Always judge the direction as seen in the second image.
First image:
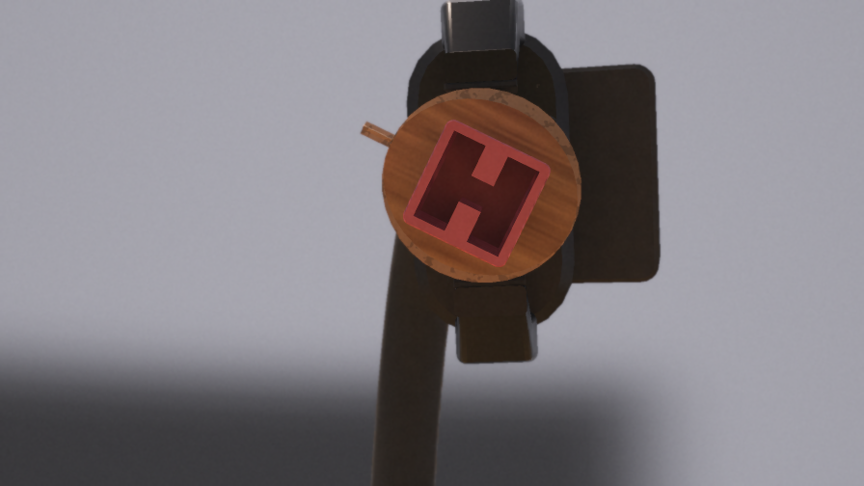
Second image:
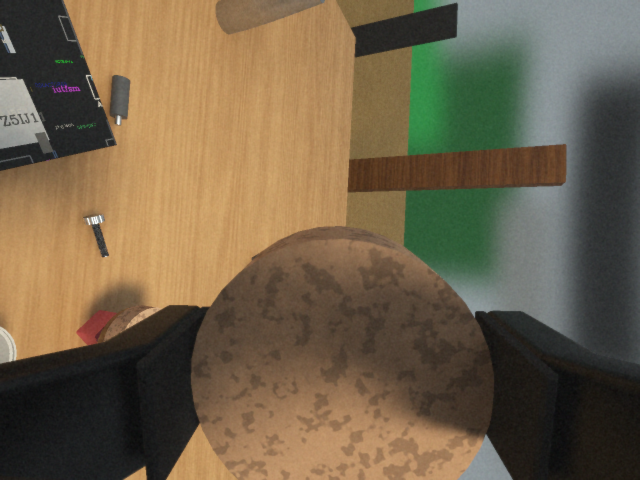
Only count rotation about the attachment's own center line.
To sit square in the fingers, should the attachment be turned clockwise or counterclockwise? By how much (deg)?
Clockwise, 28 degrees

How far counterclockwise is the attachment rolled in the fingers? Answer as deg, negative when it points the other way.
28
